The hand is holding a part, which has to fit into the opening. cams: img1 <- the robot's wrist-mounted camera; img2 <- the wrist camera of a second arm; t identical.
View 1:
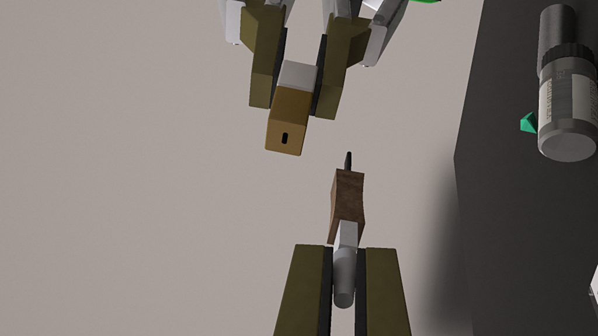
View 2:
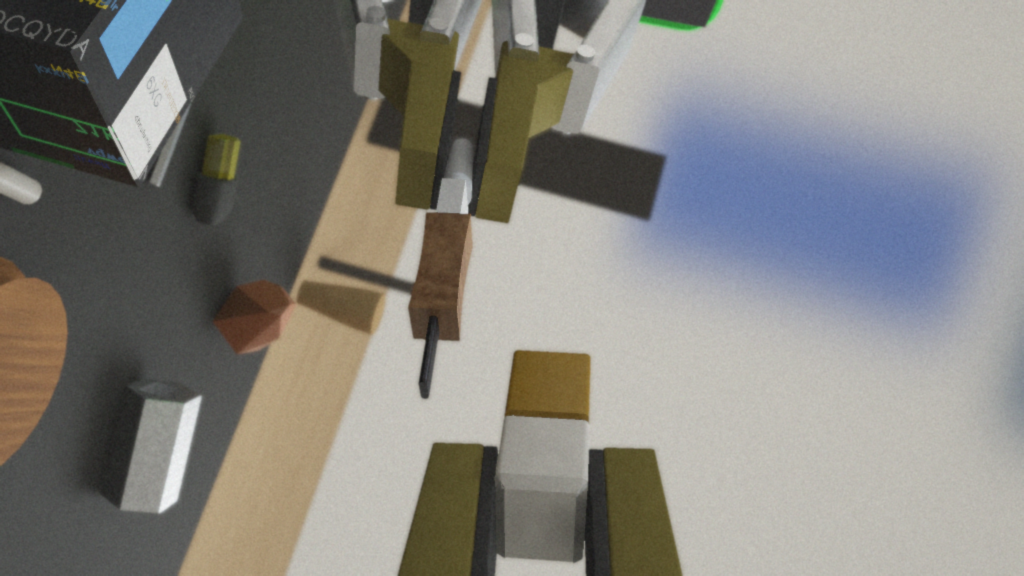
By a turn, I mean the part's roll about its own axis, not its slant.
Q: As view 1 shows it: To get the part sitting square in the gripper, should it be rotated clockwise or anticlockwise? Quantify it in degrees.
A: anticlockwise, 10 degrees
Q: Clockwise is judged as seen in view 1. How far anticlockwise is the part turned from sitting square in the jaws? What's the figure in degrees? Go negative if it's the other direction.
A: -10
